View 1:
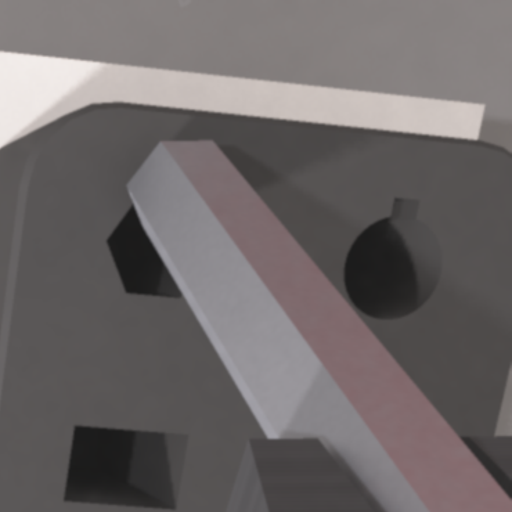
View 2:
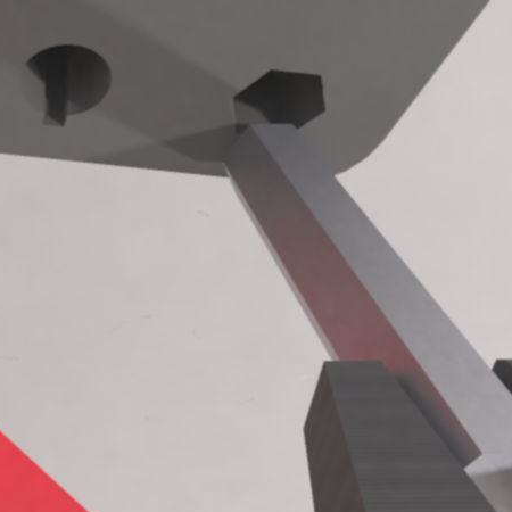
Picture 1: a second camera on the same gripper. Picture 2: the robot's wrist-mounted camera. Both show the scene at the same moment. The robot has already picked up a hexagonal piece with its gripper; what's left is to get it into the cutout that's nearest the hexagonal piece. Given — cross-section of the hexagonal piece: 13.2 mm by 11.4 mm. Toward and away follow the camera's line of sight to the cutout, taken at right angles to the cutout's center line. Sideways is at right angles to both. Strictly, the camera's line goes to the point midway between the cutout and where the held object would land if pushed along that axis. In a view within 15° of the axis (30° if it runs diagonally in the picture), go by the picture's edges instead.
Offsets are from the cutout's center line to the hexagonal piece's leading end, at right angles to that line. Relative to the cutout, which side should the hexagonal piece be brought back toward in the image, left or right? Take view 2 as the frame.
Right

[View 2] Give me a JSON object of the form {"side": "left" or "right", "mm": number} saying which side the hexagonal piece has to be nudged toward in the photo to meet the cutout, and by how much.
{"side": "right", "mm": 2.9}

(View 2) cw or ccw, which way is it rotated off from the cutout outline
ccw

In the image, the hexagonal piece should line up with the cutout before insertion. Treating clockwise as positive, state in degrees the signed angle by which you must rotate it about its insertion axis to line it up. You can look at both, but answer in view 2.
+6.6°

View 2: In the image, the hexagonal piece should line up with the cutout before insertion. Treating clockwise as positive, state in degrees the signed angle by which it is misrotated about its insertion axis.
-6.6°

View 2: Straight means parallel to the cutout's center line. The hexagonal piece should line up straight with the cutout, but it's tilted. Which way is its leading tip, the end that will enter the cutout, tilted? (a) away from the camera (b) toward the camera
a

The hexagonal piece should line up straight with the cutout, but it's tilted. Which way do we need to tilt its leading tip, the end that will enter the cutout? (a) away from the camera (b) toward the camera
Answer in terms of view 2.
b

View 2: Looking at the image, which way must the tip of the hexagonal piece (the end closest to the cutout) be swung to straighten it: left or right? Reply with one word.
right

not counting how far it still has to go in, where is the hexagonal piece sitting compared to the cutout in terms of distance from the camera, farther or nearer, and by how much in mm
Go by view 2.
farther, 7.0 mm

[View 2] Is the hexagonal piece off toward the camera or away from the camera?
away from the camera

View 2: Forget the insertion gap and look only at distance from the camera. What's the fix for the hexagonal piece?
Move it toward the camera.
